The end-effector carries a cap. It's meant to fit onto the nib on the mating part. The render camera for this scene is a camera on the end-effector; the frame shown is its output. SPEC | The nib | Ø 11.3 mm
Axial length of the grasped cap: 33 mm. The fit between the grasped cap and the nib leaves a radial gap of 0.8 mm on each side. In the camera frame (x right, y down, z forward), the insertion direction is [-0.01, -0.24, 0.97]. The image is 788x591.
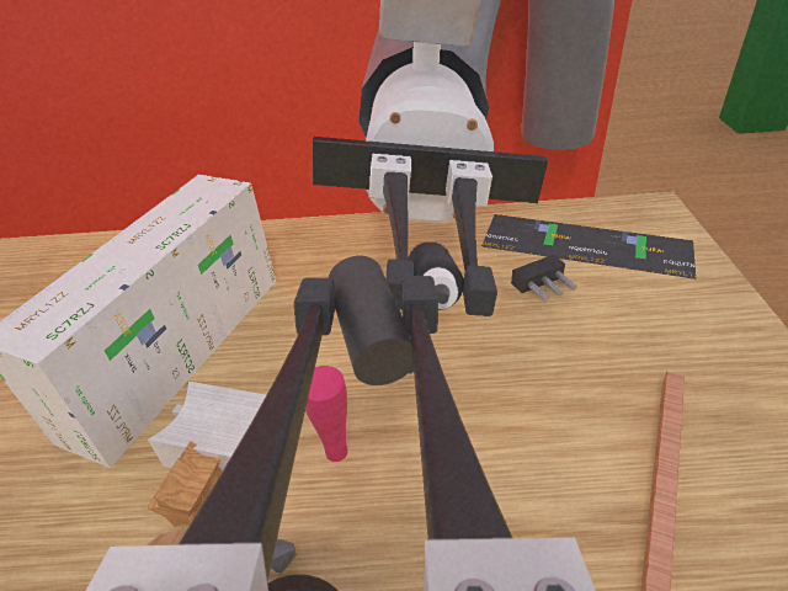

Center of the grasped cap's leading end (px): (355, 277)
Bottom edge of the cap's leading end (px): (352, 299)
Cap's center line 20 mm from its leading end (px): (372, 325)
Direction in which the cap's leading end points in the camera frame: [-0.27, -0.62, 0.74]
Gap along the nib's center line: 0.38 cm
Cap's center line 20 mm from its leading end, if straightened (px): (350, 295)
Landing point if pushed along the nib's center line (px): (355, 274)
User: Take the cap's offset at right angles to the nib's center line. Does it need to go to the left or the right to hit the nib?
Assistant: right
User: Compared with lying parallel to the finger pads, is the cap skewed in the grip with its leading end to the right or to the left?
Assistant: Left
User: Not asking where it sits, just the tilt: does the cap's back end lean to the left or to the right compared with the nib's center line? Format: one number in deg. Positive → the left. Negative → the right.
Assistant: -15
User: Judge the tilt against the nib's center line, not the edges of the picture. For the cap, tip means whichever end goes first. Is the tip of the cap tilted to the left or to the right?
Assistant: The tip is tilted to the left.
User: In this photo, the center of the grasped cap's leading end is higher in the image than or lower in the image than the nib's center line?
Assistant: Higher
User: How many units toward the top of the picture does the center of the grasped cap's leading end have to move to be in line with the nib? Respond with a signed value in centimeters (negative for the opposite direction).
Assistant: -0.70
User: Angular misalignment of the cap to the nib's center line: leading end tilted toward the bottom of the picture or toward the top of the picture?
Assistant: Up
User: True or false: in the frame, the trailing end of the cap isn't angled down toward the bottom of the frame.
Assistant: False
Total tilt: 30°
